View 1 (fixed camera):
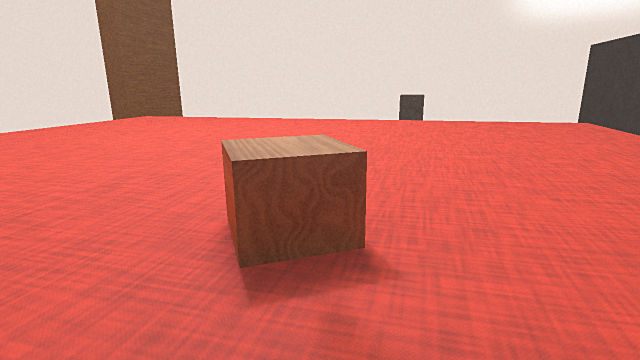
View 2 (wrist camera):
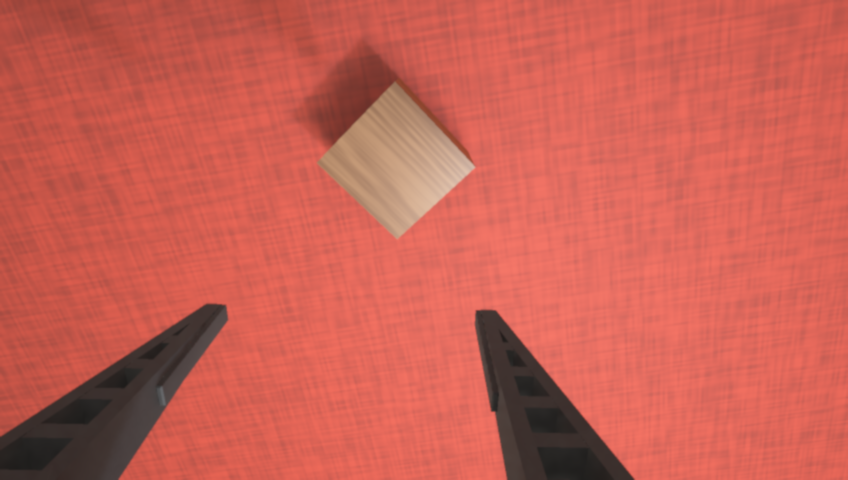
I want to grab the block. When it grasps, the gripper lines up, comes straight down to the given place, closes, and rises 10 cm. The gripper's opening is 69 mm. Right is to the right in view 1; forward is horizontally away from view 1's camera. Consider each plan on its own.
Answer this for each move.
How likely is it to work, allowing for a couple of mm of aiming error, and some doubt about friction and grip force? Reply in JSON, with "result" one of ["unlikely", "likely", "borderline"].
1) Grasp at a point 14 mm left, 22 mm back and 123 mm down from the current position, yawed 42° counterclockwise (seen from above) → {"result": "likely"}
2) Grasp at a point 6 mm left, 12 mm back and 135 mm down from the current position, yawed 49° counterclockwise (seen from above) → {"result": "borderline"}
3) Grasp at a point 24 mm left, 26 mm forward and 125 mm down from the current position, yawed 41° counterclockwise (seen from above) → {"result": "unlikely"}
